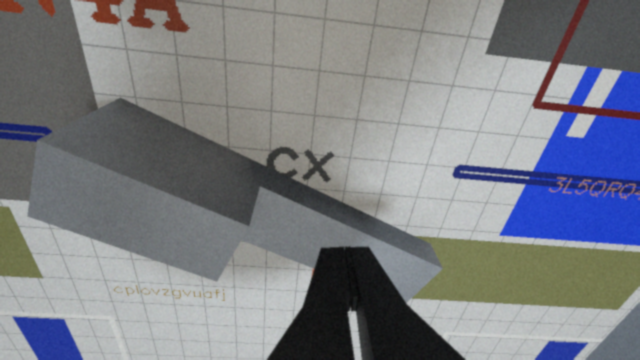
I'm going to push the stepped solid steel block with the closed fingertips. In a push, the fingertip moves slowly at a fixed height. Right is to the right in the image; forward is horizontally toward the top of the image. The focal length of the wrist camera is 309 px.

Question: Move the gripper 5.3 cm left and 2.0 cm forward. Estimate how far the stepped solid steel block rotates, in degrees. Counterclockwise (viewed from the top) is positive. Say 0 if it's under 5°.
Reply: 12
